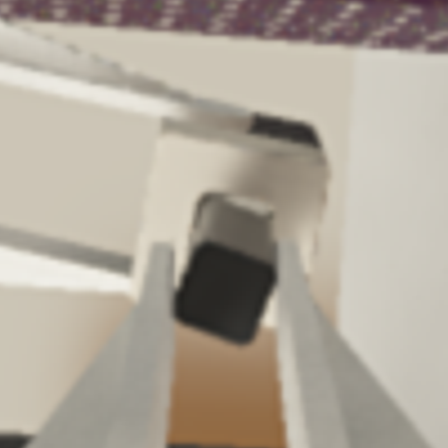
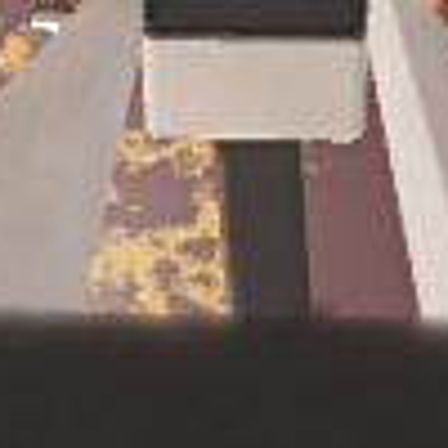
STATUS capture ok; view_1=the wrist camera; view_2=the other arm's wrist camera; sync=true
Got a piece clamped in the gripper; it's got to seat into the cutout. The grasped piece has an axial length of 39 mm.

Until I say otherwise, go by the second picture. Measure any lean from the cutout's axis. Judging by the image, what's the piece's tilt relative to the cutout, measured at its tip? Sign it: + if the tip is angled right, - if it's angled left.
-4°
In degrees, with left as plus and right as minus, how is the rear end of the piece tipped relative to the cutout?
-4°
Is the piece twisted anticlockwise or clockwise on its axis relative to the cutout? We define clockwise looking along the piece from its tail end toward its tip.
Clockwise
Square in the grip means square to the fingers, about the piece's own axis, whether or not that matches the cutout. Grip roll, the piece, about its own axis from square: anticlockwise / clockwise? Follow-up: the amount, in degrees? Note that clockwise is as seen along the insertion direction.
Clockwise, 22 degrees
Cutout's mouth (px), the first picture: (229, 232)
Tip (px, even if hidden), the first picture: (229, 239)
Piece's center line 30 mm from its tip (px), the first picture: (225, 279)
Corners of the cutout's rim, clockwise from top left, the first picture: (200, 189), (274, 203), (258, 275), (185, 260)
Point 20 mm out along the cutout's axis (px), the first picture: (229, 268)
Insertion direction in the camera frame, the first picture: [0.03, -0.19, 0.98]
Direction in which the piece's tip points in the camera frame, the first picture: [0.05, -0.11, 0.99]
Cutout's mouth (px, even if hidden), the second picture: (254, 86)
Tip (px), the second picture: (255, 124)
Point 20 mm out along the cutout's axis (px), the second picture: (252, 237)
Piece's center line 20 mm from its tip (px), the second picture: (266, 276)
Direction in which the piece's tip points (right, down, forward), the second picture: [-0.07, -0.95, -0.29]
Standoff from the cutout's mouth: 5 mm
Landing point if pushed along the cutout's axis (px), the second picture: (255, 86)
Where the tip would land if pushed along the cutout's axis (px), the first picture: (229, 231)
